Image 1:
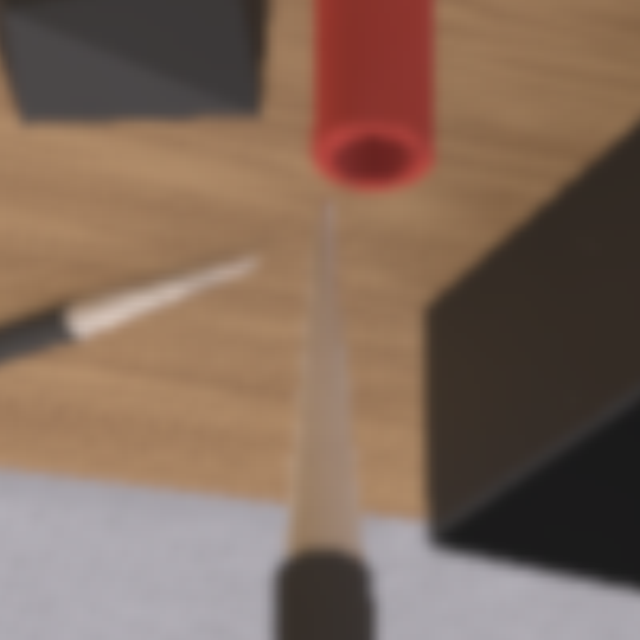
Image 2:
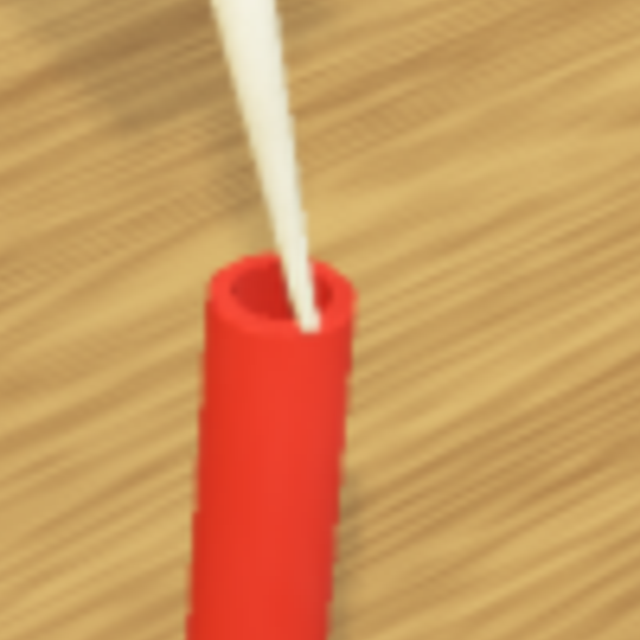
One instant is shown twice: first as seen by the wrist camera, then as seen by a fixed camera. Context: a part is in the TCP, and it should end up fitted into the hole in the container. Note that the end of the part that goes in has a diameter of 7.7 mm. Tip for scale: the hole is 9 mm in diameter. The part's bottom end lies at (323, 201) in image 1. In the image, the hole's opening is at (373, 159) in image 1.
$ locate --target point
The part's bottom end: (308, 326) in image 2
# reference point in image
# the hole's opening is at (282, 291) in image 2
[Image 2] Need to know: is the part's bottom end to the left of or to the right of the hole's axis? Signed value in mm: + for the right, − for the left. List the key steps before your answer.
Tip at (308, 326), hole at (282, 291)
Gap along the axis ≈ 1.5 mm
Pushed straight in, it lands at (307, 341)
Its miss has a component of 28.9 px to the right
Scale that way ≈ 11.45 px/mm
Offset = 28.9 / 11.45 = 2.5 mm
Answer: 2.5
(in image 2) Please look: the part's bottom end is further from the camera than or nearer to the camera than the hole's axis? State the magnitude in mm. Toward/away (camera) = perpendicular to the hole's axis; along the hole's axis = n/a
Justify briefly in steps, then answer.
Image 2: tip at (308, 326), hole at (282, 291)
Image 1: tip at (323, 201), hole at (373, 159)
Let g be the gap along the axis, d the offset away from image 2's camera, and s the offset to the right in image 2
s ≈ 2.5 mm
In image 2 it looks -2.8 mm out along the axis: 0.83 g + 0.55 d = -2.8
In image 1 it looks -5.4 mm across the axis (right is positive): 0.89 d + 0.46 s = -5.4
Solving: g = 1.5 mm, d = -7.4 mm
Answer: Nearer, 7.4 mm
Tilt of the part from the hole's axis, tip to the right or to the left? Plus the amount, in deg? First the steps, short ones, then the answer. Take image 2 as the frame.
Tip at (308, 326)
20 mm back along its center line: (266, 116)
If it were straight, that would be at (323, 129)
The difference has a component of 58.3 px to the left
At about 11.9 px/mm, that's 58.3 / 11.9 = 4.9 mm
Its rear end leans asin(4.9 / 20) = 14° that way, so its tip points to the right
Answer: Right, 14°
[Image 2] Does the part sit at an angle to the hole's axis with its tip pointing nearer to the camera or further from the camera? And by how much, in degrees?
Nearer, 9°
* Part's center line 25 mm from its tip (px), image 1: (323, 367)
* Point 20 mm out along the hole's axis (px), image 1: (373, 326)
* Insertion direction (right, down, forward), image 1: [0.01, -0.93, 0.37]
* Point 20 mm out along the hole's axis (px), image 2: (296, 97)
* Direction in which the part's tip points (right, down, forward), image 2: [0.21, 0.91, 0.37]
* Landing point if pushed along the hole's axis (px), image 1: (323, 189)
